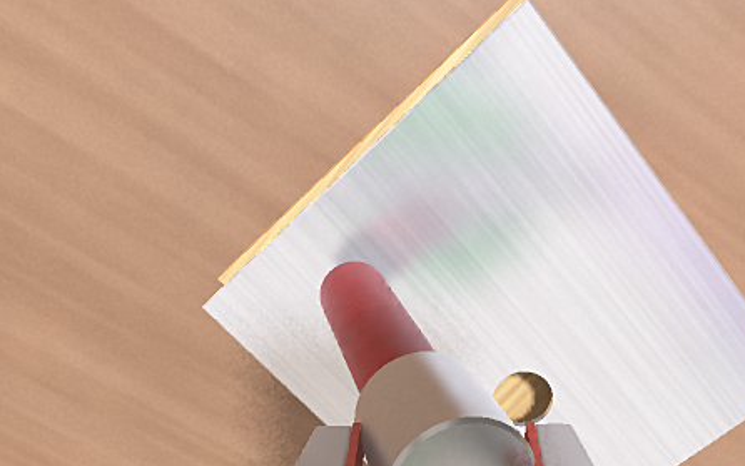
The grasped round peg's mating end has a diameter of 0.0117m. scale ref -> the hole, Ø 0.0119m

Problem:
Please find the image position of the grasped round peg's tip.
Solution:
[353, 294]
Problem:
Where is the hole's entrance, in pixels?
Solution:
[522, 399]
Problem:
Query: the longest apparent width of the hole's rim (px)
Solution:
61
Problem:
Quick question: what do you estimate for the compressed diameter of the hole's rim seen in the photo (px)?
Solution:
54
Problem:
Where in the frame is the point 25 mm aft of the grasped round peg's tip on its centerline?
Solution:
[384, 348]
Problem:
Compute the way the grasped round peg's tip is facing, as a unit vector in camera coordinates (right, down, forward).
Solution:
[-0.27, -0.46, 0.85]
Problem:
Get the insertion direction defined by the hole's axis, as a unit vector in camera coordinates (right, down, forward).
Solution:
[0.00, -0.46, 0.89]
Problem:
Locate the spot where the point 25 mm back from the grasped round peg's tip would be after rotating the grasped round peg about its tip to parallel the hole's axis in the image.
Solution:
[336, 348]
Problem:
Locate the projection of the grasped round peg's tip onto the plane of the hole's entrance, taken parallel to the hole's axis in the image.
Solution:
[358, 278]
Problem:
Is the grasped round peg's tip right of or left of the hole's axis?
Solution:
Left
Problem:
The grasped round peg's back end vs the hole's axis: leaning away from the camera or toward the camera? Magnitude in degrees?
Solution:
1 degree away
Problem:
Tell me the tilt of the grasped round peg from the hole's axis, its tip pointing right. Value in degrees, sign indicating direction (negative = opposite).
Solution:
-16
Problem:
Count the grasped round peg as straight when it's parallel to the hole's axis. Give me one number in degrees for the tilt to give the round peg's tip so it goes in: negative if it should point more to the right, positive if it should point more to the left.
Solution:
-16°
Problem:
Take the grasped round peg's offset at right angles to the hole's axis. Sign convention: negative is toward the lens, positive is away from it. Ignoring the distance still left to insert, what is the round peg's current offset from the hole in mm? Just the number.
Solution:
-24.7
